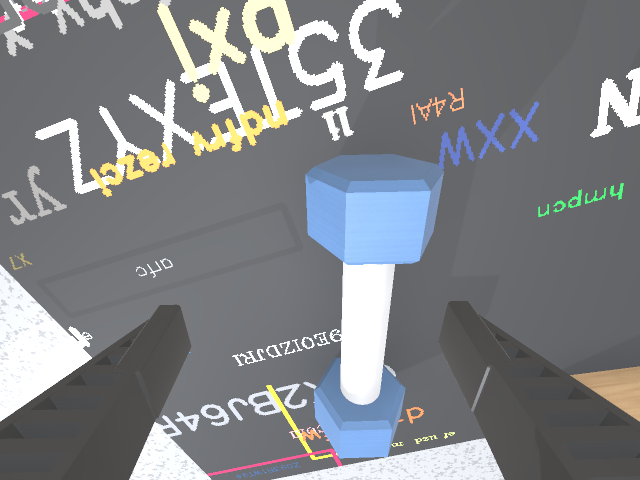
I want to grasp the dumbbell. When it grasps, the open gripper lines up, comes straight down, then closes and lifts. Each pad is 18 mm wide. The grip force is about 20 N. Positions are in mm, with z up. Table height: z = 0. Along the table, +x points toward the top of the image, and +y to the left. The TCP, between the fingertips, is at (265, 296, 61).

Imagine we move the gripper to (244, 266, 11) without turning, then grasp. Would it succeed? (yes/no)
yes
